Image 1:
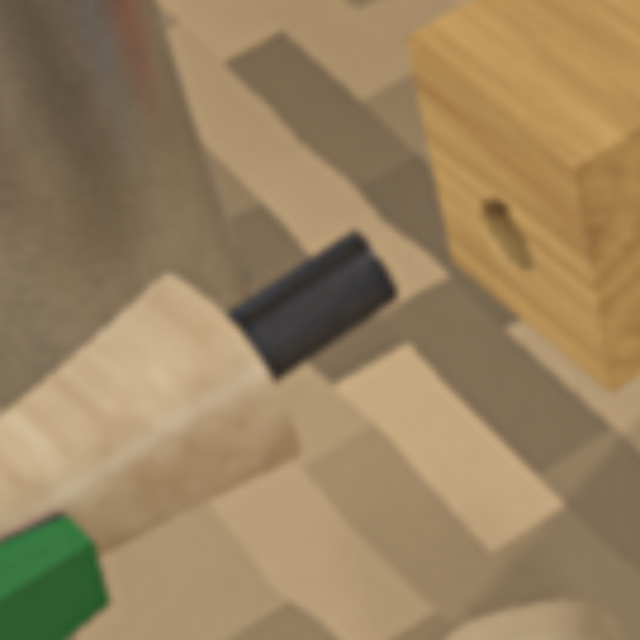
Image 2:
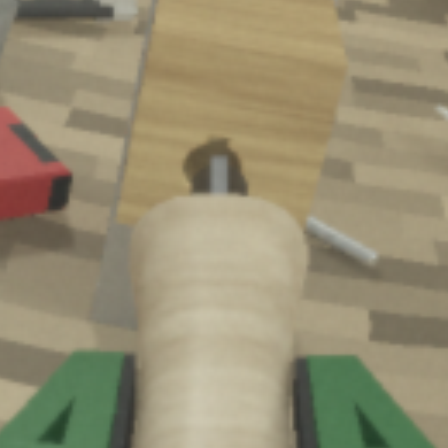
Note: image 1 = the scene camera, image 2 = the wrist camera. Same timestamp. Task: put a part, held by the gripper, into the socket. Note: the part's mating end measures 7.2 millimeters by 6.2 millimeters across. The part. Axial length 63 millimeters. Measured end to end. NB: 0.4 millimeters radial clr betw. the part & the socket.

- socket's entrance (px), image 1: (505, 238)
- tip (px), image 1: (375, 269)
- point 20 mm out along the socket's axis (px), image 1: (311, 358)
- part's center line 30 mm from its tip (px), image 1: (61, 479)
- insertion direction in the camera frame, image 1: [0.72, -0.48, 0.50]
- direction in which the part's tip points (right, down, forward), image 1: [0.71, -0.52, 0.48]
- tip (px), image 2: (219, 185)
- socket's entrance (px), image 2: (212, 170)
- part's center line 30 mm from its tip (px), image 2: (215, 361)
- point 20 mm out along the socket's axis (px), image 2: (208, 259)
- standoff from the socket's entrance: 13 mm
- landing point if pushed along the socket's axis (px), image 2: (220, 134)
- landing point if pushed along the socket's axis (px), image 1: (497, 195)
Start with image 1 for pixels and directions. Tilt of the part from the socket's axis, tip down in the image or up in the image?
up
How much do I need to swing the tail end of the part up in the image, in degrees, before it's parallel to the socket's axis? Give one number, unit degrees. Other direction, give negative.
2
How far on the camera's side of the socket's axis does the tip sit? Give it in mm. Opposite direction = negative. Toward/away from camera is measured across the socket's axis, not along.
4
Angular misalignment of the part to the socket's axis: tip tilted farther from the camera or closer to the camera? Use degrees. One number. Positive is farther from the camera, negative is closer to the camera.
-1
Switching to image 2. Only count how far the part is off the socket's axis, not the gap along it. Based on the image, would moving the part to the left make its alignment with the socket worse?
No
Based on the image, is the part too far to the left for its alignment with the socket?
No
